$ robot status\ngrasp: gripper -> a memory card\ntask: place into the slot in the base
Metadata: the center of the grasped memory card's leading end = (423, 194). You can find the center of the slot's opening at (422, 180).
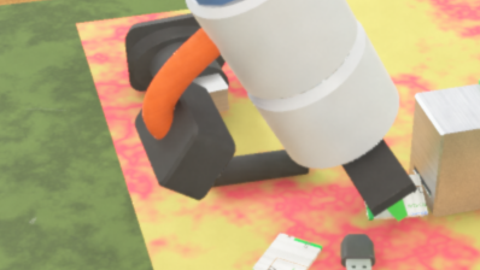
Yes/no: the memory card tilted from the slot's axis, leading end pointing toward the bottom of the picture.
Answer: yes
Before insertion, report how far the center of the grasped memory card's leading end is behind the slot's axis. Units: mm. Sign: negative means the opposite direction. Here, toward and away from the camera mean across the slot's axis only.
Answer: -2.1
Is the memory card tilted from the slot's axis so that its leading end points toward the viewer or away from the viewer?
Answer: toward
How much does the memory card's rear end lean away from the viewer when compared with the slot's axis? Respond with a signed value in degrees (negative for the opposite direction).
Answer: 3
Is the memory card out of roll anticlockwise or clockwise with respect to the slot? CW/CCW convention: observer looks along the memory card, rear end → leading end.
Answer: clockwise
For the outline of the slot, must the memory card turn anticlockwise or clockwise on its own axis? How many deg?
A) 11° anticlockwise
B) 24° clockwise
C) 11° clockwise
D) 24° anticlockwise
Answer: D
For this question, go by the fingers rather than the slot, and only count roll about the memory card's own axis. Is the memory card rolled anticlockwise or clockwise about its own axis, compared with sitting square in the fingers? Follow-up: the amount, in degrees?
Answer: 25° clockwise
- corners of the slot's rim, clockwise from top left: (414, 165), (430, 192), (430, 197), (413, 170)
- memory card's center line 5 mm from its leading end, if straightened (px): (414, 196)
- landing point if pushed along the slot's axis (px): (425, 194)
